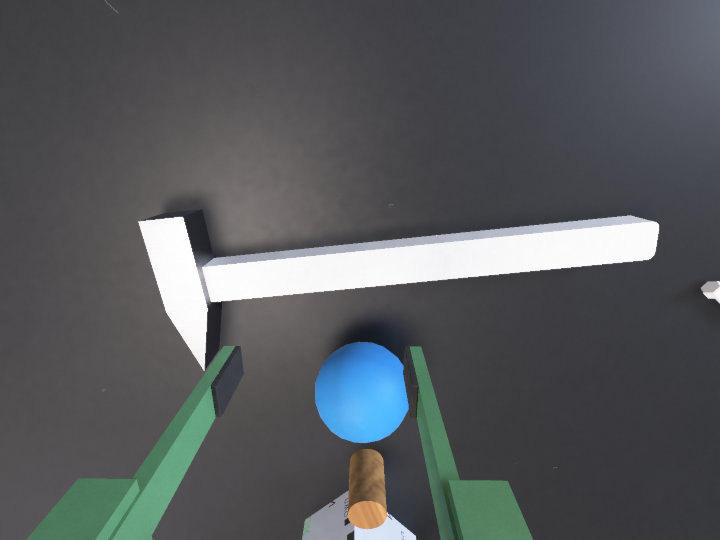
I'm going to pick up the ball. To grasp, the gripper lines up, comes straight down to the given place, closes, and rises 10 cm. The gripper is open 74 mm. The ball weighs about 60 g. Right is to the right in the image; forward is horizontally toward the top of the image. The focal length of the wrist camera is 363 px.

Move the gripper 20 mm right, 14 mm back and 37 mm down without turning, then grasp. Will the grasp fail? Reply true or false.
true

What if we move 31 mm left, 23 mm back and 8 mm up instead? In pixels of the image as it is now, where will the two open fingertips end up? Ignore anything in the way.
[174, 412] and [335, 413]

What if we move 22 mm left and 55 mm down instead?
[234, 309] and [357, 309]
